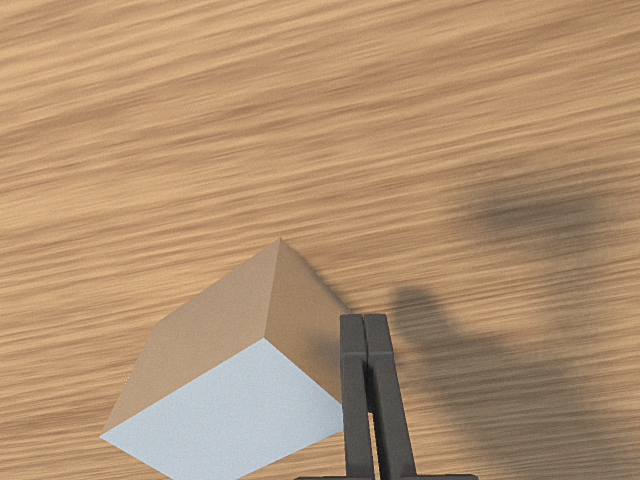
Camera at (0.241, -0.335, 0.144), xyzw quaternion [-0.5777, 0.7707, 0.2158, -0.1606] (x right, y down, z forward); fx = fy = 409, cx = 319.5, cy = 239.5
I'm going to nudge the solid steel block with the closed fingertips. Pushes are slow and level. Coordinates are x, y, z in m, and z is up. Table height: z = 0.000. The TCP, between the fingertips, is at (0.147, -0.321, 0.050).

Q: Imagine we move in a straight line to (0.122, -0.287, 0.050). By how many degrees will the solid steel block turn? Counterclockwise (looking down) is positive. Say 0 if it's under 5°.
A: -23
